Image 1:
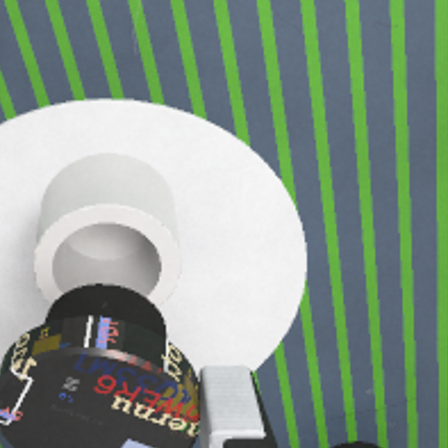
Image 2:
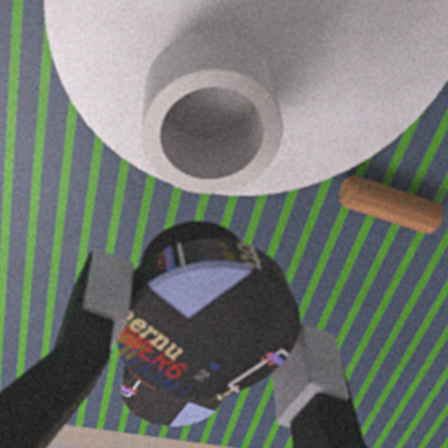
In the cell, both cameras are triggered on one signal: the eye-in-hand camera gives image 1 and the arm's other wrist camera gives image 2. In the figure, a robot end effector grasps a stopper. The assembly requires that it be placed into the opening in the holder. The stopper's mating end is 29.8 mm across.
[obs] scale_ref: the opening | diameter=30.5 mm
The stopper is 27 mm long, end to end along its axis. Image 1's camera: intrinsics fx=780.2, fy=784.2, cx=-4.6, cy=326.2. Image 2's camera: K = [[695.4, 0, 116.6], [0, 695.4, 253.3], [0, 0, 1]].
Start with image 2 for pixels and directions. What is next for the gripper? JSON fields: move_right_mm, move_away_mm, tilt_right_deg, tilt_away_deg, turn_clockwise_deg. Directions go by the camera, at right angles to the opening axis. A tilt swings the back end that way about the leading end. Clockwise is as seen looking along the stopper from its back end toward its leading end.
{"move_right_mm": 7.7, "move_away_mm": -12.7, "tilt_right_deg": -6, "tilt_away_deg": 1, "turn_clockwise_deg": 0}
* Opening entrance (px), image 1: [106, 269]
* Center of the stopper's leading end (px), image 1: [105, 329]
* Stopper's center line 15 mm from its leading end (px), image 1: [98, 378]
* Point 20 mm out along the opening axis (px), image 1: [105, 313]
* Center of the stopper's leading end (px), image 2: [192, 264]
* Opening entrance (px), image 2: [211, 135]
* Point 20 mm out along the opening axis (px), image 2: [215, 170]
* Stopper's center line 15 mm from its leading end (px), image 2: [201, 302]
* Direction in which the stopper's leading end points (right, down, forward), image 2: [-0.04, -0.59, 0.81]
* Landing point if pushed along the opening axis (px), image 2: [188, 174]
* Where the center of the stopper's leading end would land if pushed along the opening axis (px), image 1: [106, 223]
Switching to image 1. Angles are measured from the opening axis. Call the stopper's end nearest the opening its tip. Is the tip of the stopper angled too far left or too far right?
Too far right
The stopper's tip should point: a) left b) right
a
